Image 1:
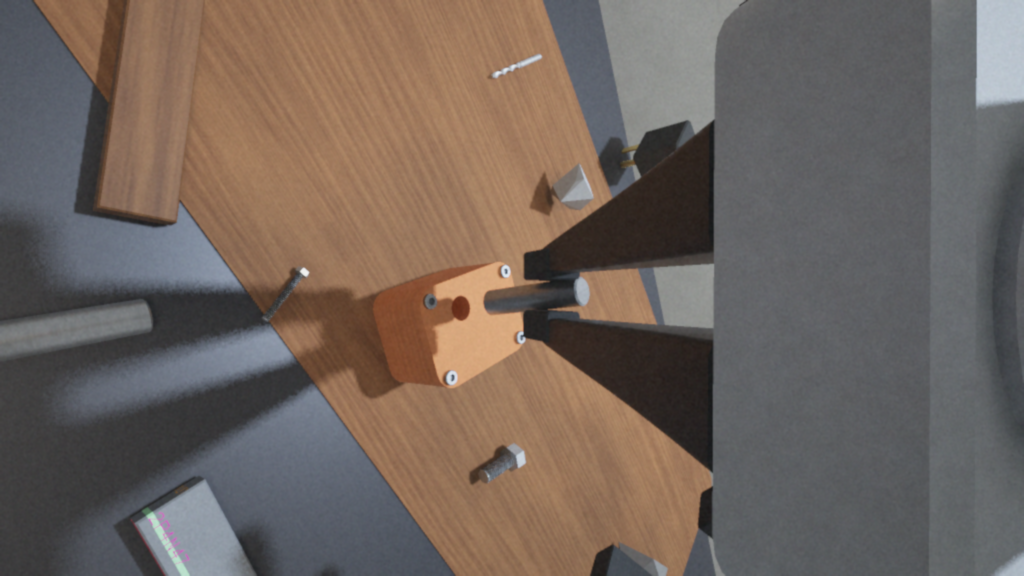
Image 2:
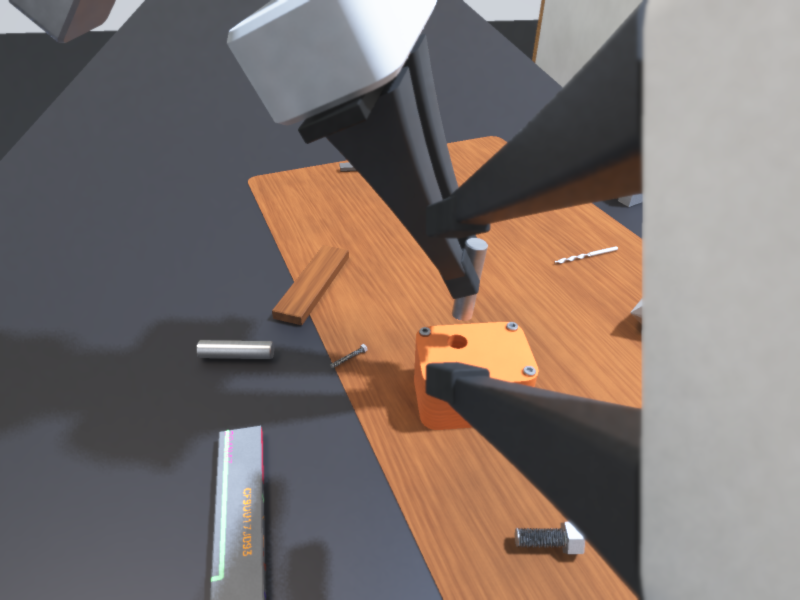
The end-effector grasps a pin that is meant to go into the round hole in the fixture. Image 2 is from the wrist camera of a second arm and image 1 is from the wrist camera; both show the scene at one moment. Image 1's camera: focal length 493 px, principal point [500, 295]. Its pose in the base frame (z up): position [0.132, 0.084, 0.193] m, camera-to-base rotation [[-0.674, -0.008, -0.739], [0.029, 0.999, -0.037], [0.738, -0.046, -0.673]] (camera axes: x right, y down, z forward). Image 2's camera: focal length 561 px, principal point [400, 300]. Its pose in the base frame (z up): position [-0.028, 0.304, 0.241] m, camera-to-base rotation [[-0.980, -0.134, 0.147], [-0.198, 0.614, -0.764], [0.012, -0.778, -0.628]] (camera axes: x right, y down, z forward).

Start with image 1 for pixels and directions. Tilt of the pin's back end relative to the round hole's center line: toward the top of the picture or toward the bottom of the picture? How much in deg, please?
Up, 3°
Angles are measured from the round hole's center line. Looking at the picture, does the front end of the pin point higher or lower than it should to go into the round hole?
lower
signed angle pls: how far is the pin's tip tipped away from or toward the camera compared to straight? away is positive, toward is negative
-5°
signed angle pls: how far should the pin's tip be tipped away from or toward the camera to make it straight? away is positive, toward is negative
+5°
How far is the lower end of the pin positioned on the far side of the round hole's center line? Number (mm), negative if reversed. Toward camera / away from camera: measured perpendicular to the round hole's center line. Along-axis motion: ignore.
+0.8
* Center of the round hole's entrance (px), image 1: [461, 308]
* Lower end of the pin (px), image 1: [490, 302]
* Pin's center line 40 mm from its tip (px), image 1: [574, 292]
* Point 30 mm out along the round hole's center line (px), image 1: [512, 306]
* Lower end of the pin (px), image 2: [461, 315]
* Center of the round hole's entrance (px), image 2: [457, 341]
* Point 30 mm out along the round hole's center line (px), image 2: [461, 298]
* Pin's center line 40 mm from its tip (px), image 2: [475, 249]
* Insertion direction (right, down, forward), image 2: [-0.01, 0.78, 0.63]
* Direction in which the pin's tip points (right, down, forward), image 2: [-0.10, 0.80, 0.59]
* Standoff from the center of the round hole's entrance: 17.2 mm
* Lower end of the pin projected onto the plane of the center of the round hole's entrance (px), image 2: [459, 339]
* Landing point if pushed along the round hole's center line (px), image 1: [462, 304]
